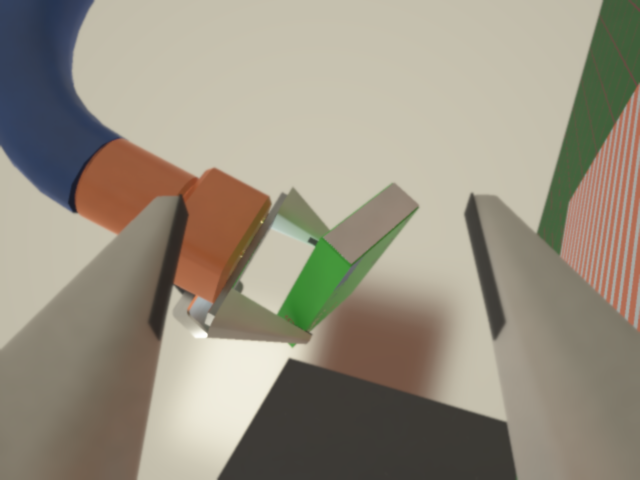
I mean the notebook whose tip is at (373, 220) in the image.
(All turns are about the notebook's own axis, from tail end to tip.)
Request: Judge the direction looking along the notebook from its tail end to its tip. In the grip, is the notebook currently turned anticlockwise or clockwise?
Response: Anticlockwise
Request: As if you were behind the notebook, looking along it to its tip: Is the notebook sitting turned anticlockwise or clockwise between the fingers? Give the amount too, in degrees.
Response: Anticlockwise, 20.8°
